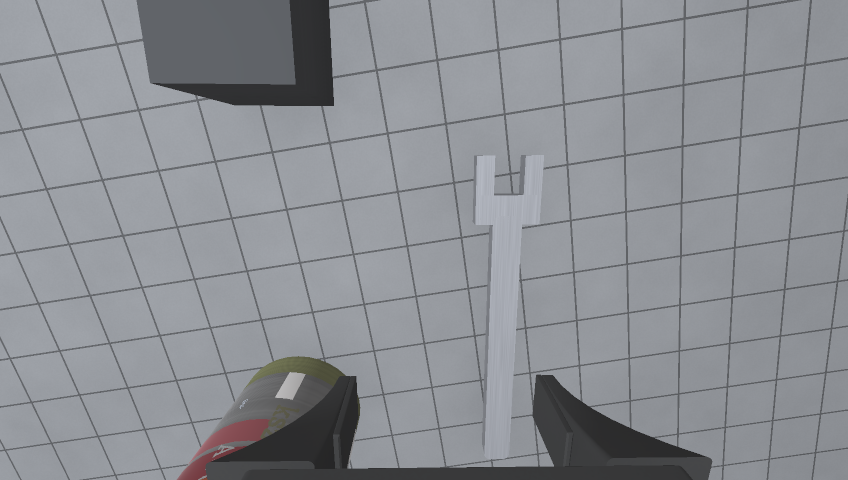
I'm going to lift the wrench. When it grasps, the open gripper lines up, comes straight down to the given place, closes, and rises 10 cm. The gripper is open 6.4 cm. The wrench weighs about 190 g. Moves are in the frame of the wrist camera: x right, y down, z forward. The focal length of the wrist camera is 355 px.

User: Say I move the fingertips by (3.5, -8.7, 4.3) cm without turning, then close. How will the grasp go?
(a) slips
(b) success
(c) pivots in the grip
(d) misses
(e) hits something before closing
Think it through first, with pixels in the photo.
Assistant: Open fingertips: (447, 176) and (579, 177)
Their height above the table: 0.5 cm
Way in: clear.
The fingers overlap it by 0.3 cm from their tips.
Width at the pads: 3.0 cm
Once gripped, the pads press on it head-on.
Weight: about 190 g
Center of mass: (501, 306), 6.6 cm horizontally from the middle of where it's gripped
The pads can hold that.
Answer: b
